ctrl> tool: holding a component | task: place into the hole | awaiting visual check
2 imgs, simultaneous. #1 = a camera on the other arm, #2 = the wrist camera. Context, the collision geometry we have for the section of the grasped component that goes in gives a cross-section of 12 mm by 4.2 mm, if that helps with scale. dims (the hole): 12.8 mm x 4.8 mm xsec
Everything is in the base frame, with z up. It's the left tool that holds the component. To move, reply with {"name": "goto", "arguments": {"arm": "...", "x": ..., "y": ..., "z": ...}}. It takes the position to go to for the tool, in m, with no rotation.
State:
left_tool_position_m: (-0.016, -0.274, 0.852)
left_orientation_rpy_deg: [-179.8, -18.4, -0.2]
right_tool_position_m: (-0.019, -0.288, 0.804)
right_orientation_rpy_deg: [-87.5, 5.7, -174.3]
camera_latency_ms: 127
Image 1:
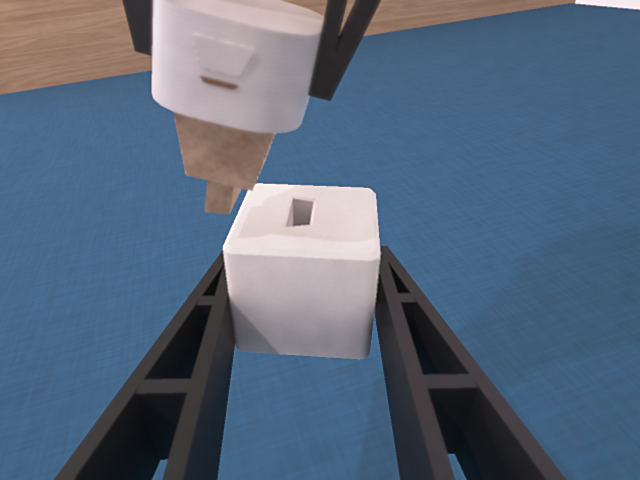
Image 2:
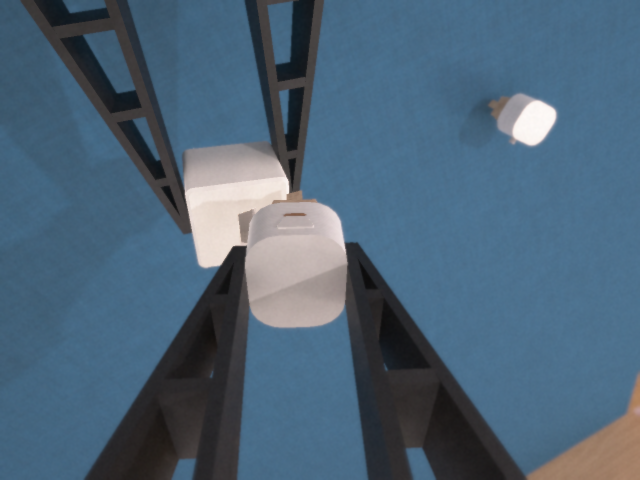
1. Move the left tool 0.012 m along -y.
{"name": "goto", "arguments": {"arm": "left", "x": -0.016, "y": -0.286, "z": 0.852}}
